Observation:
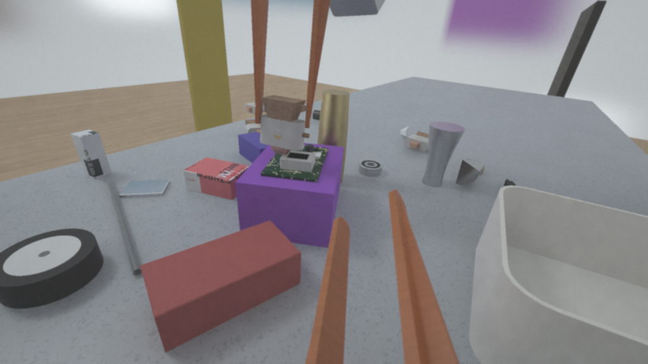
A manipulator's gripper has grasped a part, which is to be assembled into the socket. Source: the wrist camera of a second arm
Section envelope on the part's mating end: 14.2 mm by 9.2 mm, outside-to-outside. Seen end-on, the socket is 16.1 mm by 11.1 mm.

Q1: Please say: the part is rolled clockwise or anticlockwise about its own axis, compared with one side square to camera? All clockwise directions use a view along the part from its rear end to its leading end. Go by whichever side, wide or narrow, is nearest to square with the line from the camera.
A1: Clockwise
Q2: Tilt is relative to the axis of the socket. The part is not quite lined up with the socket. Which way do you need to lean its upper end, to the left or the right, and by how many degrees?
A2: To the left, 3°
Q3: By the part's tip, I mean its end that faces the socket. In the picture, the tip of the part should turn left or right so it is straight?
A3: right
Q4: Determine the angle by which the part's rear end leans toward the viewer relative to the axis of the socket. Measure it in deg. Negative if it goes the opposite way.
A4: -4
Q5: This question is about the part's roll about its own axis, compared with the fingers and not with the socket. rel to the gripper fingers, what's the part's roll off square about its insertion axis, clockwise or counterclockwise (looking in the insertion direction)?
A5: clockwise
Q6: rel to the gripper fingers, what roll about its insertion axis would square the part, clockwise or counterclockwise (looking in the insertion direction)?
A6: counterclockwise
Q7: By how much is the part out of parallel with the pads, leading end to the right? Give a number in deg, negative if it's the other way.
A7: -1
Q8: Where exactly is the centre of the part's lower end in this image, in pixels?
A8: [281, 153]
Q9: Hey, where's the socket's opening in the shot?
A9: [298, 155]
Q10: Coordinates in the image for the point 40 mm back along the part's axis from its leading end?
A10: [283, 102]
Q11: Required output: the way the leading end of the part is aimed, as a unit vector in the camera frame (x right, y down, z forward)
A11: [-0.10, 0.91, 0.40]
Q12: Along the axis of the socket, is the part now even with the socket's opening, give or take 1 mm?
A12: Yes
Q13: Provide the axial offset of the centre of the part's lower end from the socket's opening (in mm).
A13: 0.5 mm
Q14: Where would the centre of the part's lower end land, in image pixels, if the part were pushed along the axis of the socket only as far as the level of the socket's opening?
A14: [281, 153]
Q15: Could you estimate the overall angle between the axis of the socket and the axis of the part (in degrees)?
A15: 5°
